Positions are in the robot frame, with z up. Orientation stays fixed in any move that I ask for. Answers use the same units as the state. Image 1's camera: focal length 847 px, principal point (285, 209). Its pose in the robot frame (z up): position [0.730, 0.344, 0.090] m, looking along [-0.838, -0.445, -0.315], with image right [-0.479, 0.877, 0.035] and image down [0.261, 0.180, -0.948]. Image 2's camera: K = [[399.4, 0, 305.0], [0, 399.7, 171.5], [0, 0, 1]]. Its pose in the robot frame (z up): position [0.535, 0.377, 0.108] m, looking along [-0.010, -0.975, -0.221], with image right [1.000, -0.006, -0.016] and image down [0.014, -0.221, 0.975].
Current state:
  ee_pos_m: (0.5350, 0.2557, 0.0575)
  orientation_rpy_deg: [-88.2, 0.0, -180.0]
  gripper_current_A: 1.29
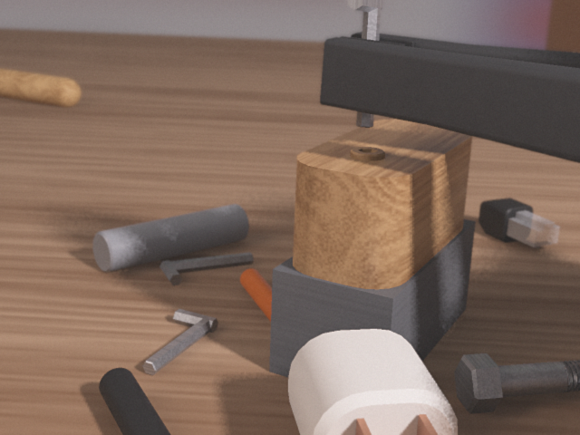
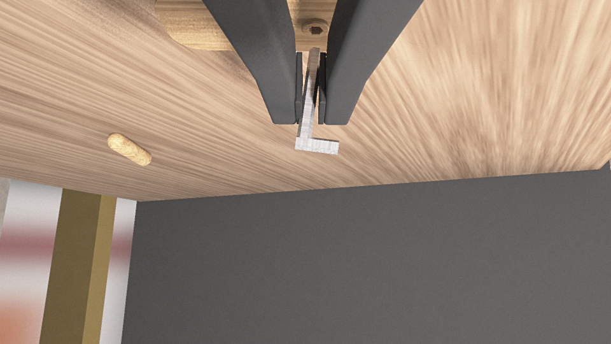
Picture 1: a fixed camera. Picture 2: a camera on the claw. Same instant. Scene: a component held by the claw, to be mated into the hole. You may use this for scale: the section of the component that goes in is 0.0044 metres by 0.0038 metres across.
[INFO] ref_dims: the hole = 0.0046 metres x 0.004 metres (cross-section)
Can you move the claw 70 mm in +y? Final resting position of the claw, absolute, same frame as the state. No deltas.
(0.5350, 0.3257, 0.0575)
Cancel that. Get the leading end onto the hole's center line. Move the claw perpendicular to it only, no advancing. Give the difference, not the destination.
(-0.0004, 0.0012, 0.0000)
